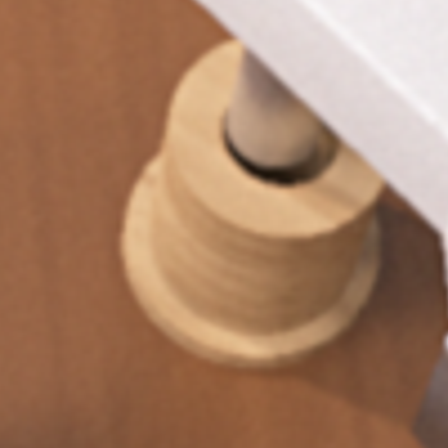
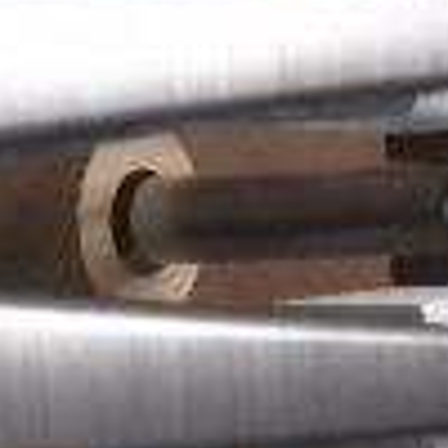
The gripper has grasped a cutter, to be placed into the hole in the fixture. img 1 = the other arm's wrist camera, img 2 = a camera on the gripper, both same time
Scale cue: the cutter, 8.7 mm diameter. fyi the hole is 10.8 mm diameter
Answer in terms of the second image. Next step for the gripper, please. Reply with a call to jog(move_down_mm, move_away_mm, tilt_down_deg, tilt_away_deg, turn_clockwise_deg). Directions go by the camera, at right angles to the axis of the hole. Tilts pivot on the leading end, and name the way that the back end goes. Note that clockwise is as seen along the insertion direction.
jog(0.2, -0.9, 0, 0, 0)
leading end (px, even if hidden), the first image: x=273, y=127
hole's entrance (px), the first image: x=281, y=133
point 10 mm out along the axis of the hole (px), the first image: x=295, y=81
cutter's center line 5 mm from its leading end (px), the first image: x=280, y=101
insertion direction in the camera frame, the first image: [-0.06, 0.56, 0.82]
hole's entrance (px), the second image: x=144, y=222
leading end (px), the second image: x=150, y=220
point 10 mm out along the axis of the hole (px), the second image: x=223, y=220
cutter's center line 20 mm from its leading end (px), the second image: x=315, y=215
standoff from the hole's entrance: 0.1 mm
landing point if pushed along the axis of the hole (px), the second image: x=149, y=221
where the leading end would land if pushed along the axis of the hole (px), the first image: x=272, y=128
